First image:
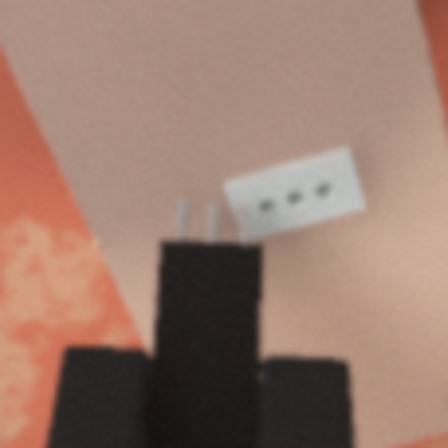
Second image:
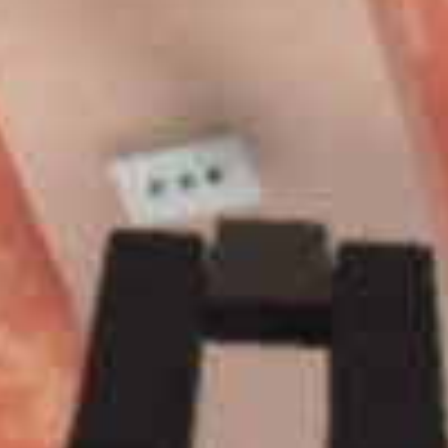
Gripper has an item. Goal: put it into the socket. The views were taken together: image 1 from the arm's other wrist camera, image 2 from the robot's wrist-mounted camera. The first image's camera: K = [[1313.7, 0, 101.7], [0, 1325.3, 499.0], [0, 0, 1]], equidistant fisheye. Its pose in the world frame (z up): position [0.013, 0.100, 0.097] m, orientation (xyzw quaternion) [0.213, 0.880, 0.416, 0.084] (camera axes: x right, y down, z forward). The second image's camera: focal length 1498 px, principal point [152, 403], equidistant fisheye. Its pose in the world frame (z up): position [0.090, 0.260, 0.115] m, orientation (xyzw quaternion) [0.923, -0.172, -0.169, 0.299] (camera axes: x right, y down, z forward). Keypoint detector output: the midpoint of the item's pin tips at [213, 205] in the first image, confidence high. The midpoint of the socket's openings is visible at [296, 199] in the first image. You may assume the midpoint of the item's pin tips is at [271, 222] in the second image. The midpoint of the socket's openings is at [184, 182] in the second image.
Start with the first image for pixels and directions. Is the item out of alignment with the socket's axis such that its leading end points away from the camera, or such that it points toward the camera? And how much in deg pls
15° toward
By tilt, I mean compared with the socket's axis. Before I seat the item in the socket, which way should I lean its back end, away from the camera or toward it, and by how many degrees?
Toward the camera, by 15 degrees.
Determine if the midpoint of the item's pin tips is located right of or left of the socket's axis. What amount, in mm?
9.7 mm left
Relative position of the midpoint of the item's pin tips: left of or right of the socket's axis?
Left
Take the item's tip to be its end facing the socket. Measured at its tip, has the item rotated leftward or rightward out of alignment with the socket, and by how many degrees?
Rightward, 10°
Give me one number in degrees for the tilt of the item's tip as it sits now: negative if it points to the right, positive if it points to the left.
-10°
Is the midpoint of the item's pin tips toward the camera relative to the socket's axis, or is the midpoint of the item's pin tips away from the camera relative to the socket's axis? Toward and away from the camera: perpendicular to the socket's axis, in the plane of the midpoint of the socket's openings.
Toward
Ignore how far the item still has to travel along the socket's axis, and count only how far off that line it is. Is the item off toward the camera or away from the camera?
toward the camera
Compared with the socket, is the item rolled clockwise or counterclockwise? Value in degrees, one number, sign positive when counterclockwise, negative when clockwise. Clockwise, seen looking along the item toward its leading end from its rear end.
-18
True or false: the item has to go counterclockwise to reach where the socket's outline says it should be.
True.
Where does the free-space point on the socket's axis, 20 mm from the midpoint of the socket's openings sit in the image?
[322, 313]
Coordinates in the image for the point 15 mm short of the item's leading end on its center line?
[208, 317]
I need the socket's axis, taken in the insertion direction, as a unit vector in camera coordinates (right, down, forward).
[-0.03, -0.77, 0.64]
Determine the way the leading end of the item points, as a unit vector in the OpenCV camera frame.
[0.08, -0.92, 0.39]
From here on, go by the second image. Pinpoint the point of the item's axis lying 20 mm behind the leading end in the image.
[269, 277]
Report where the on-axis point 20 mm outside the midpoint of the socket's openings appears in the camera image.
[146, 280]
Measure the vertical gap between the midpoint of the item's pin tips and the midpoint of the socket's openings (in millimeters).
3.3
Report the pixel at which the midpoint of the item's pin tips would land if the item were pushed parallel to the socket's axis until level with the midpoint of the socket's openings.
[276, 207]
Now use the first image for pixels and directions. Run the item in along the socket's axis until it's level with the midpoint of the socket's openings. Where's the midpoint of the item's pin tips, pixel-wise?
[210, 187]
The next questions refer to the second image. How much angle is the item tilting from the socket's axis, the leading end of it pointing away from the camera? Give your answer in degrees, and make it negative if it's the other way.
18
